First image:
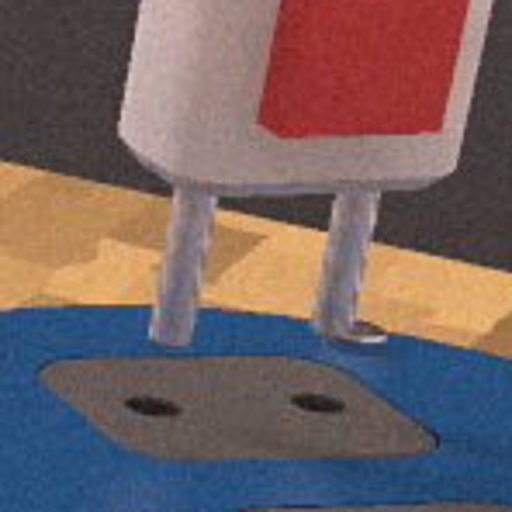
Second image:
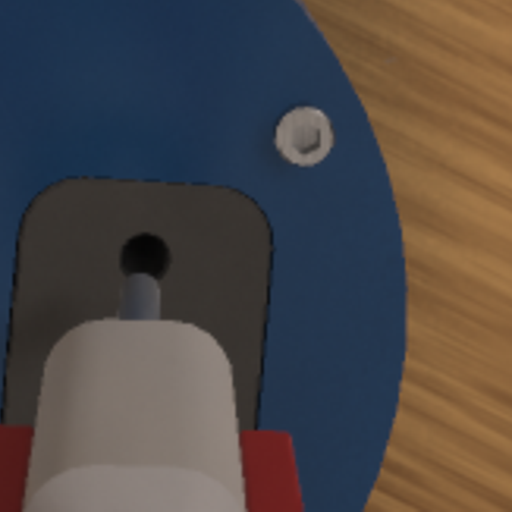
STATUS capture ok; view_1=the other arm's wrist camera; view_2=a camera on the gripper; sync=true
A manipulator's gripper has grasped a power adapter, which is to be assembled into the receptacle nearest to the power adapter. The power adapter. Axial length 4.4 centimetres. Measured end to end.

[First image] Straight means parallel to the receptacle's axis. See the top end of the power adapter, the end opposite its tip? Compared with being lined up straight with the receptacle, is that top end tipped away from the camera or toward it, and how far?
Toward the camera, 4 degrees.

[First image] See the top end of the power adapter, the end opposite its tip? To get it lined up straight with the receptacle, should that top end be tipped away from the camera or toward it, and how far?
Away from the camera, 4 degrees.

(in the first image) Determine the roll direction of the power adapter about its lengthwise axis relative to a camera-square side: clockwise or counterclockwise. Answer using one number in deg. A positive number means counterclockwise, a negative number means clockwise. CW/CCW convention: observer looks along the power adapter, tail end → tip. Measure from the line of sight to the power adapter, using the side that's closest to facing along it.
35

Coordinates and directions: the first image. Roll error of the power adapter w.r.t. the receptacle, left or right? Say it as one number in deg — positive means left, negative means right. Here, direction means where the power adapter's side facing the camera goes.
-4

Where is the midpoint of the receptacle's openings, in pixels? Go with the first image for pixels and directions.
(236, 405)

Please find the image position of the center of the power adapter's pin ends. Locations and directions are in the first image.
(250, 337)

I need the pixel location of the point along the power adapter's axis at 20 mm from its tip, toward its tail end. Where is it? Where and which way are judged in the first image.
(287, 150)

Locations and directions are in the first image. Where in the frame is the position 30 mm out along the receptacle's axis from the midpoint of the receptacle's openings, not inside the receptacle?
(286, 121)

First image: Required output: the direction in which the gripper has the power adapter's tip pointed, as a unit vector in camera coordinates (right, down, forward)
[-0.12, 0.90, 0.42]

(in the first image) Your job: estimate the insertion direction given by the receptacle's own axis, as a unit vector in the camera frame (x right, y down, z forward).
[-0.11, 0.93, 0.36]

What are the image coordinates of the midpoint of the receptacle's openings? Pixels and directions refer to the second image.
(137, 342)

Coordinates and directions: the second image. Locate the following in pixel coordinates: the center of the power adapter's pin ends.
(137, 380)

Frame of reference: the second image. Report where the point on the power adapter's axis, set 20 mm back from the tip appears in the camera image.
(134, 501)

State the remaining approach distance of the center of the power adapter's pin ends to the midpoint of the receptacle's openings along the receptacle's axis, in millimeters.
7.5 mm

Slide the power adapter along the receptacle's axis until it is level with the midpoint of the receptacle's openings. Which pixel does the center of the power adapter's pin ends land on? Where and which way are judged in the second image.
(134, 342)

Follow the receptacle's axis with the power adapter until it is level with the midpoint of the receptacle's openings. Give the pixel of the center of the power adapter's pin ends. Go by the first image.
(237, 406)

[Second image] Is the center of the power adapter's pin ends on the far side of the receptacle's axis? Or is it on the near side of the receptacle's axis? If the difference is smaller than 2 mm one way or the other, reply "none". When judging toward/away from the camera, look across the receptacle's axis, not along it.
none

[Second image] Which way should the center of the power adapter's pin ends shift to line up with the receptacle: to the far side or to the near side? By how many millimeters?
Far side, 0.1 mm
